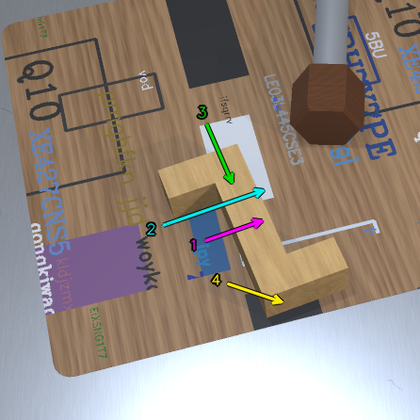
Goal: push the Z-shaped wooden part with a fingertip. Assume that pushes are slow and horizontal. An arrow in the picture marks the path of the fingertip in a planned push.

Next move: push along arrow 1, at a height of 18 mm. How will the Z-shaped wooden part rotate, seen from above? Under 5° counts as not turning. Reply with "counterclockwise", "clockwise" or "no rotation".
no rotation
